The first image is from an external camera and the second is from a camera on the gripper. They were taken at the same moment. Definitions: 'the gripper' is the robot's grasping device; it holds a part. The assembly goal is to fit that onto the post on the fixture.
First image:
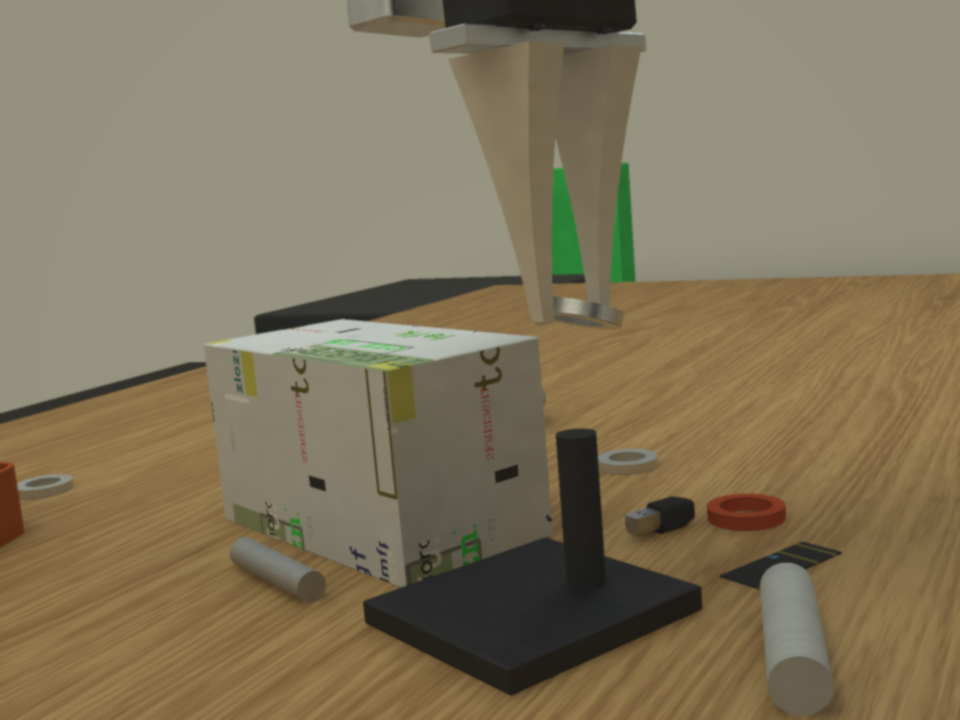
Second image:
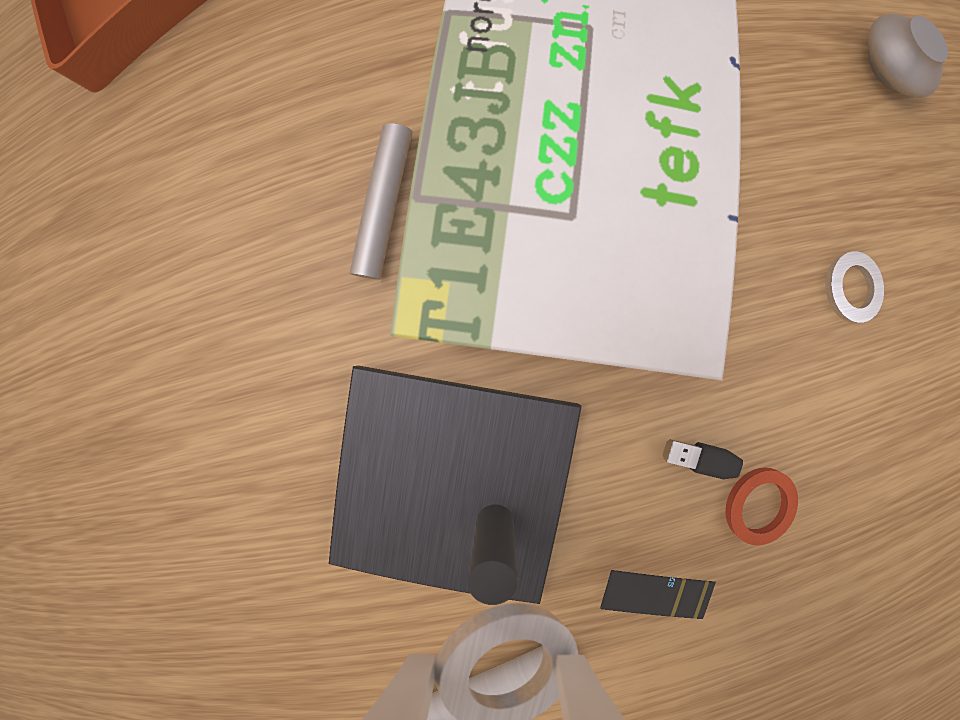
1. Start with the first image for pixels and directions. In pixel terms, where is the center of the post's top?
(575, 433)
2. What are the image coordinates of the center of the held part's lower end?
(577, 320)
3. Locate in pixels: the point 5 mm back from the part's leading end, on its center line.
(579, 305)
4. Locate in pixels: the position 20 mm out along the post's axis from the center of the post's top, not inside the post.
(571, 373)
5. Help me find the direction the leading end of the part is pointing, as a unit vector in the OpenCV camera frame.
[-0.18, 0.98, -0.06]
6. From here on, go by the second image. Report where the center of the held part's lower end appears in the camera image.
(503, 662)
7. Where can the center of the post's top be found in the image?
(492, 583)
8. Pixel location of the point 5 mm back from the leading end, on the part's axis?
(511, 675)
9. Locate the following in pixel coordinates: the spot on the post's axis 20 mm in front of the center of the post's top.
(490, 619)
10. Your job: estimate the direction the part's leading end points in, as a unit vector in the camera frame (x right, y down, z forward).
[-0.30, -0.07, 0.95]
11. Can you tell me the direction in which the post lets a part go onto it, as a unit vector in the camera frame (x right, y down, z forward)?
[0.04, -0.03, 1.00]
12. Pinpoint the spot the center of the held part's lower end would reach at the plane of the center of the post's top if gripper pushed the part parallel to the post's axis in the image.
(503, 587)
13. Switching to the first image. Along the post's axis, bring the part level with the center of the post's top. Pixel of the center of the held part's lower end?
(584, 431)
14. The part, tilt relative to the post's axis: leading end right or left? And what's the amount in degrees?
Left, 14 degrees
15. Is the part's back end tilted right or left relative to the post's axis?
Right
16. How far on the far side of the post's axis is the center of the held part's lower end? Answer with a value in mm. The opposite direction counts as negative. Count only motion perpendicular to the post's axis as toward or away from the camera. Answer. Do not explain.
2
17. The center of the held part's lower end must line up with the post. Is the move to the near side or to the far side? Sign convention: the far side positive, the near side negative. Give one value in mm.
-2
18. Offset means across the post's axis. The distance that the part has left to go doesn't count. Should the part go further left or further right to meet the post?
left
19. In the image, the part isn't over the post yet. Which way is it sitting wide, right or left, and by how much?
Right, 3 mm
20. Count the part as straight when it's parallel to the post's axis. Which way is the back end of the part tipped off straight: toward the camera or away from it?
The back end is tipped away from the camera.
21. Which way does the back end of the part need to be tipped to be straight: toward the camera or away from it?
The back end needs to be tipped toward the camera.
